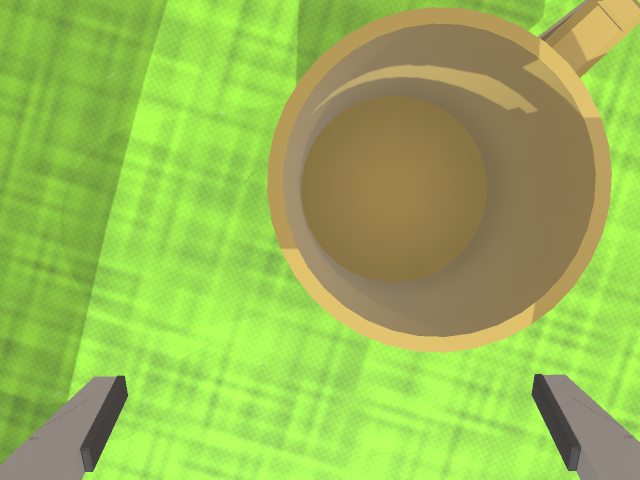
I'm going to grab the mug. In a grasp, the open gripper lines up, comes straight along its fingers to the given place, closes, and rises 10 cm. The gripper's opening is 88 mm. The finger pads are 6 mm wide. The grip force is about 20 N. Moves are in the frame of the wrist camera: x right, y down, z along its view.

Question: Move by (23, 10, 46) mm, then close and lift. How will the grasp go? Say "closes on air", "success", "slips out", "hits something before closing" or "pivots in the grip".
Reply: closes on air
